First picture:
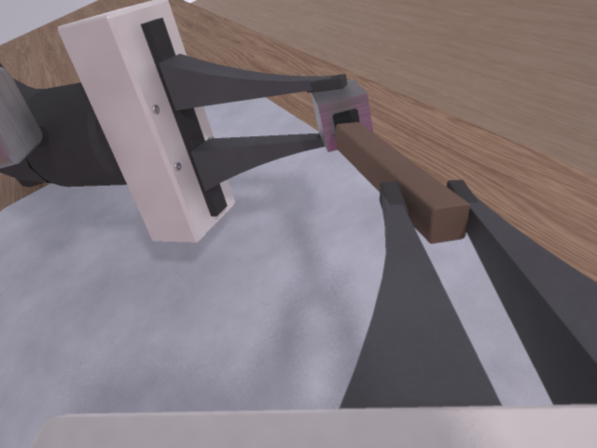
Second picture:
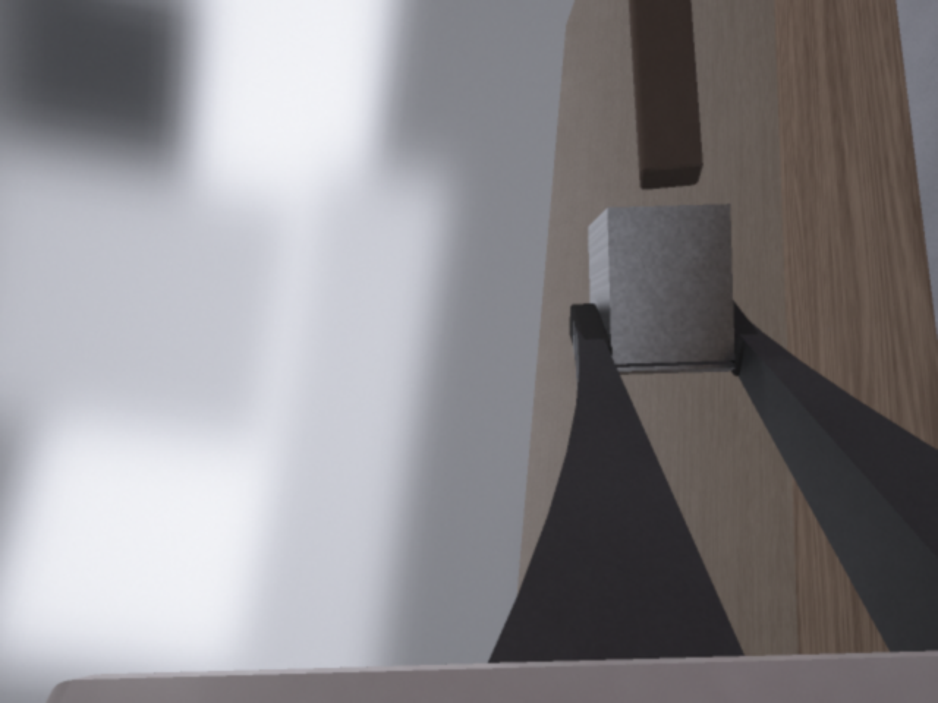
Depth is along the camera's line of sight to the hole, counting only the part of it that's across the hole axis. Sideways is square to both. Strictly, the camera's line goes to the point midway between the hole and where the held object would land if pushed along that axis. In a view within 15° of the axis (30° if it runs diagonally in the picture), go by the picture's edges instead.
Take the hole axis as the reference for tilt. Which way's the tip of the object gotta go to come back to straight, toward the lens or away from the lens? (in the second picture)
Away
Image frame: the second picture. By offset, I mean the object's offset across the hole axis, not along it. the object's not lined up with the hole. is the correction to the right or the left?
to the left
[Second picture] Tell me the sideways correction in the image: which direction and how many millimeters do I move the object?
Left, 3.4 mm
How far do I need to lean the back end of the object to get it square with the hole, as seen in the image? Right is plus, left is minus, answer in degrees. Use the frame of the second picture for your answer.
2°
